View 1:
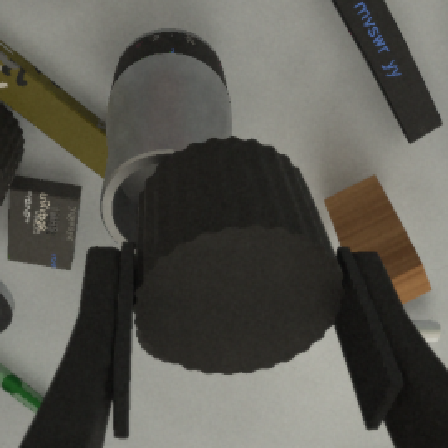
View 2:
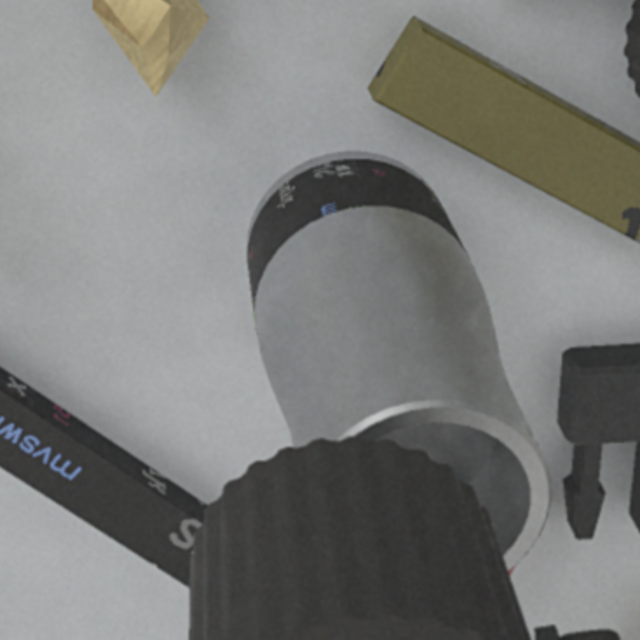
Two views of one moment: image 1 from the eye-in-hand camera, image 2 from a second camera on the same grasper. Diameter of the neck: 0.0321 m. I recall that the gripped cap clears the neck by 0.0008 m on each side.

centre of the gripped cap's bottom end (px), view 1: x=224, y=213
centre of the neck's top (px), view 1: x=168, y=211
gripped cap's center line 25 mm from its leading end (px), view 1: x=237, y=291
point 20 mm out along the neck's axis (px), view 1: x=168, y=269
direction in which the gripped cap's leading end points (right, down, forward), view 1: [-0.03, -0.52, 0.86]
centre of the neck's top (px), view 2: x=429, y=508
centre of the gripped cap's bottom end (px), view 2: x=342, y=563
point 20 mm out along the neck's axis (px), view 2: x=464, y=619
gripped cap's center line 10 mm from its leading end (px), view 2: x=351, y=619
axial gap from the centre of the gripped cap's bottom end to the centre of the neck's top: 4 mm
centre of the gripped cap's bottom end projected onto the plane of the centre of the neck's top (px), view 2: x=338, y=542
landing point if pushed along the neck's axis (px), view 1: x=222, y=203
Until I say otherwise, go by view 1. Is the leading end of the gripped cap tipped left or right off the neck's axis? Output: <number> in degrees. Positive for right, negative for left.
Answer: -1
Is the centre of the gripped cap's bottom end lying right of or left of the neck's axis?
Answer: right
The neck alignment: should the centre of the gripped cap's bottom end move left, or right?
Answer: left
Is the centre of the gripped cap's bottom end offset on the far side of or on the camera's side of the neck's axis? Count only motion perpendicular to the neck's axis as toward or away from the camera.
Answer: camera's side
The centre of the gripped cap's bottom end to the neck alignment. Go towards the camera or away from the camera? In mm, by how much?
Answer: away, 1 mm
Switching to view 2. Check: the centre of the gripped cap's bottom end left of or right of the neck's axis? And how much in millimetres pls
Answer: left, 12 mm
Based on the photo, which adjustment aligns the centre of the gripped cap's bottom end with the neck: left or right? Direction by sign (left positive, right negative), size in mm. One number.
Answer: -12
